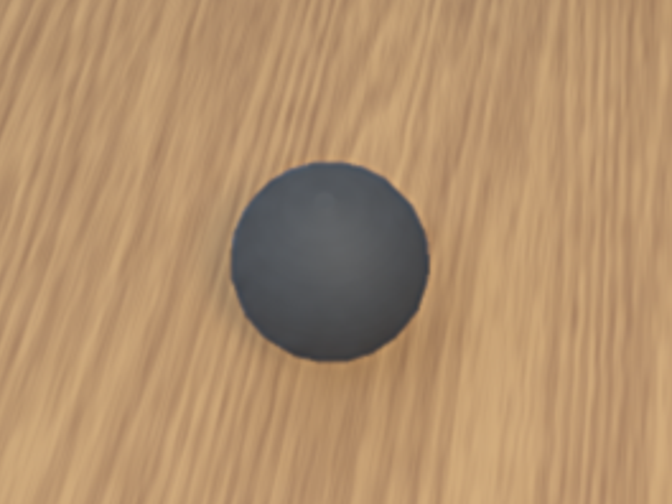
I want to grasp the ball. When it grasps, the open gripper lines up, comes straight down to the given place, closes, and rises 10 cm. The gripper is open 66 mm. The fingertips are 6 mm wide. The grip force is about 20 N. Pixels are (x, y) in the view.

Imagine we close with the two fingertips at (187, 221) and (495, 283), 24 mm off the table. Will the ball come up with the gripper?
Yes
